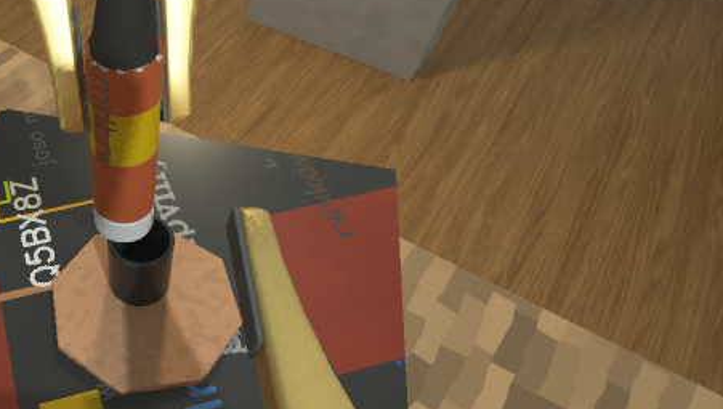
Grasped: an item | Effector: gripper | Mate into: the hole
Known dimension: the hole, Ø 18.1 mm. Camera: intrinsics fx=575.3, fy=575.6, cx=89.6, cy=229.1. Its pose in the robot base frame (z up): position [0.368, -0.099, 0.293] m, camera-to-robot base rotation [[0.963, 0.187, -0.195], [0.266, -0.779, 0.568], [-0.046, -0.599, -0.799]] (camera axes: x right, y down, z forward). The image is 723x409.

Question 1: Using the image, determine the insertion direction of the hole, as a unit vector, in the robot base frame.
[0.00, 0.00, -1.00]

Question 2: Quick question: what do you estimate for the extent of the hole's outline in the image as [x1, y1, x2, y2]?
[112, 215, 170, 262]

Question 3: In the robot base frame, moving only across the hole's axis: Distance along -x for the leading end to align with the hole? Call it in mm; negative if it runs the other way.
-5.0

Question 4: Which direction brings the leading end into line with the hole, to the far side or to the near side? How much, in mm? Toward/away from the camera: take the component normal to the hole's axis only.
0.8 mm to the far side

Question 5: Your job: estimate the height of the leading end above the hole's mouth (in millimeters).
9.9

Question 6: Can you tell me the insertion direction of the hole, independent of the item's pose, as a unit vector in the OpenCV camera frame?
[0.05, 0.60, 0.80]

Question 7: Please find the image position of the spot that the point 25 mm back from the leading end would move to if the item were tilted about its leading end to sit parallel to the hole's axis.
[123, 162]

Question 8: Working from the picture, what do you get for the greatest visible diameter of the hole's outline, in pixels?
58

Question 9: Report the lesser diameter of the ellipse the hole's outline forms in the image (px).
47

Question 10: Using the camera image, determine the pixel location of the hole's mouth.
[140, 238]

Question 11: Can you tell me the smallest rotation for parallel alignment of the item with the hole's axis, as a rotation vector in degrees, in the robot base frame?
[0, 0, 0]

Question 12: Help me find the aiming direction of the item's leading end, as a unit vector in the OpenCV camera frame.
[0.05, 0.60, 0.80]

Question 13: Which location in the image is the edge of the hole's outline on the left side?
[111, 238]

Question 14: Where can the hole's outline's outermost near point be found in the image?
[140, 262]

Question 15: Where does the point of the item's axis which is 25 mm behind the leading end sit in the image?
[123, 162]

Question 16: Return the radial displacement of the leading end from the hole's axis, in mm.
5.3
